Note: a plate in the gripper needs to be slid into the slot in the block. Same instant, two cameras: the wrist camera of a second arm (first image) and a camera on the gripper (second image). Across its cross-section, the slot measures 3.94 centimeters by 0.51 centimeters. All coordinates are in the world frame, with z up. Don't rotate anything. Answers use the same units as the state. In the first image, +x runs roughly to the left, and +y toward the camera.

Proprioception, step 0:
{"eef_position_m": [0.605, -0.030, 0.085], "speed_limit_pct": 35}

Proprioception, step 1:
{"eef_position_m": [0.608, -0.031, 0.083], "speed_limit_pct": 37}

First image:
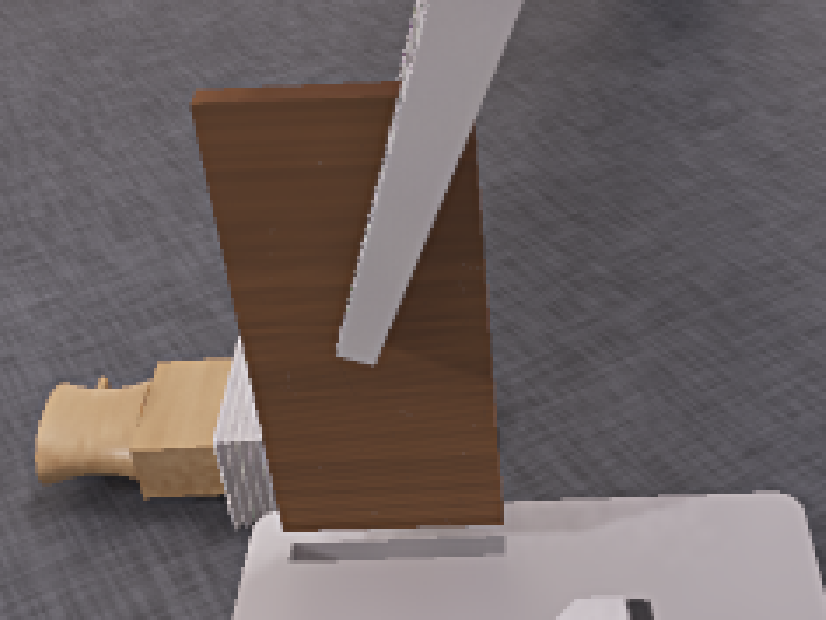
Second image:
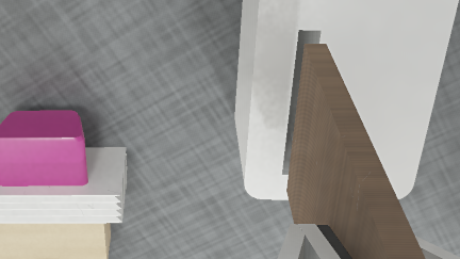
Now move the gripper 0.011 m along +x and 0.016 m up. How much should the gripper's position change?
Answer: [0.011, 0.000, 0.016]
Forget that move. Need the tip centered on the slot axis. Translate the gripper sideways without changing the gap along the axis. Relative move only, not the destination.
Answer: [0.000, 0.000, 0.000]
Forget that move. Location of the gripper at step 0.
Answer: [0.605, -0.030, 0.085]
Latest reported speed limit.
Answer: 37%
